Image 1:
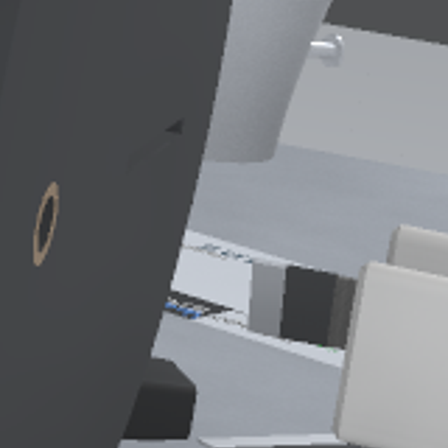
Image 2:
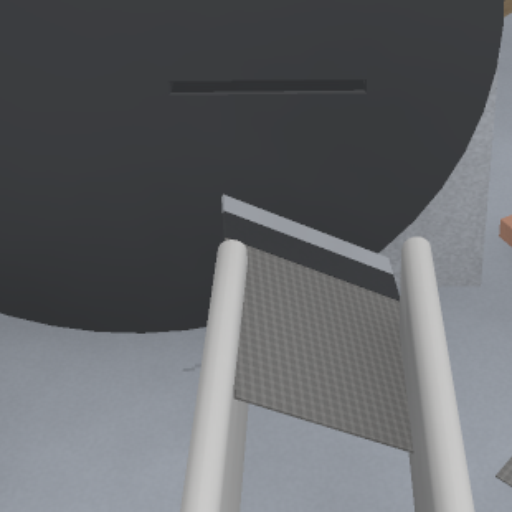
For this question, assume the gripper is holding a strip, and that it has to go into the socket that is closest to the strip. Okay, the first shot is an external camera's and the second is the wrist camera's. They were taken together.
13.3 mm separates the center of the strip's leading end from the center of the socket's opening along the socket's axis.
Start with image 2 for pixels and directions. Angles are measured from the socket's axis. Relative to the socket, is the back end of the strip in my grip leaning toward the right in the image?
Yes

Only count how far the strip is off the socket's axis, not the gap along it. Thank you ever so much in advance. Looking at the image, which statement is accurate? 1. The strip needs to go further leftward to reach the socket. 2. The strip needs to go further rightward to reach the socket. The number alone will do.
1

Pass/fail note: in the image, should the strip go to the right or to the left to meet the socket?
To the left

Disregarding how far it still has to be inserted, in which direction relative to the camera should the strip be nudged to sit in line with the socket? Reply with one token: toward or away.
toward

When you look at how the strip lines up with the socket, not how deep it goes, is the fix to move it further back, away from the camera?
No

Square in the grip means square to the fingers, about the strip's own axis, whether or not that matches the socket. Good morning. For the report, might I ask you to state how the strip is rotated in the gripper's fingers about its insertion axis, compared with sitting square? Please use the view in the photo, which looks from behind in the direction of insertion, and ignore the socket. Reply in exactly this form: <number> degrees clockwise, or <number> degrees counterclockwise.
30 degrees clockwise

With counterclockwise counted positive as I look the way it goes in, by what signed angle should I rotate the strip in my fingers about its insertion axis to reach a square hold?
30°

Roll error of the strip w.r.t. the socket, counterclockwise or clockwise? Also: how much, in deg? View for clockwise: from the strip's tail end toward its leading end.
clockwise, 30°

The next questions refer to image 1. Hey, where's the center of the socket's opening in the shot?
(155, 145)

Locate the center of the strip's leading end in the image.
(250, 295)

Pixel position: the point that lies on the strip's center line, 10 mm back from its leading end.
(331, 311)

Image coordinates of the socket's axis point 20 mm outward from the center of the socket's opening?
(318, 179)

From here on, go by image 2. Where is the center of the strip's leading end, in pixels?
(307, 228)

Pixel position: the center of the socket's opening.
(267, 87)

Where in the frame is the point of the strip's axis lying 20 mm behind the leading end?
(324, 320)

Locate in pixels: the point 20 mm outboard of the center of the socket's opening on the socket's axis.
(261, 157)

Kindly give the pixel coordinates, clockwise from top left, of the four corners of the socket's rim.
(169, 82), (364, 80), (364, 91), (170, 93)

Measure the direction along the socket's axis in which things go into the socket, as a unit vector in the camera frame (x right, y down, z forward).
[-0.03, -0.45, 0.89]

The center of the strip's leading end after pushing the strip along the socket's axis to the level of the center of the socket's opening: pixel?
(308, 178)

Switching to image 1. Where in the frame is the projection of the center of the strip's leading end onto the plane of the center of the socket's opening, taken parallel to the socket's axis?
(144, 272)

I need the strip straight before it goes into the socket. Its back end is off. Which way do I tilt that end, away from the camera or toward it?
Toward the camera.

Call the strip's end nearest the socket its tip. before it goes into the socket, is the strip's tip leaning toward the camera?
yes
